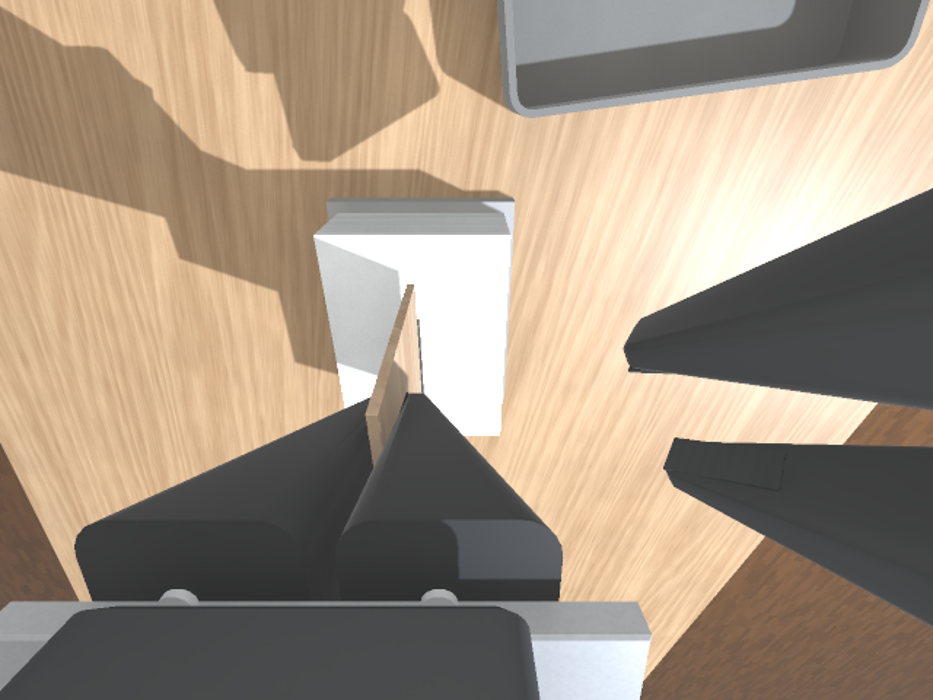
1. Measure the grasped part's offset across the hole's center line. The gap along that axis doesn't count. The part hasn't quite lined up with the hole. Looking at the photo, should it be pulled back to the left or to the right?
It should be pulled back to the right.
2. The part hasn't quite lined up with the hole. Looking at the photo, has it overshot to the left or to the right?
It has overshot to the left.
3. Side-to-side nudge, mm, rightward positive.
4 mm
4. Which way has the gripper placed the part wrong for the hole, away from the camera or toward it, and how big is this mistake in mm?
Toward the camera, 18 mm.
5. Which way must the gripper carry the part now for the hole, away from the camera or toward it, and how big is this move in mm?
Away from the camera, 18 mm.
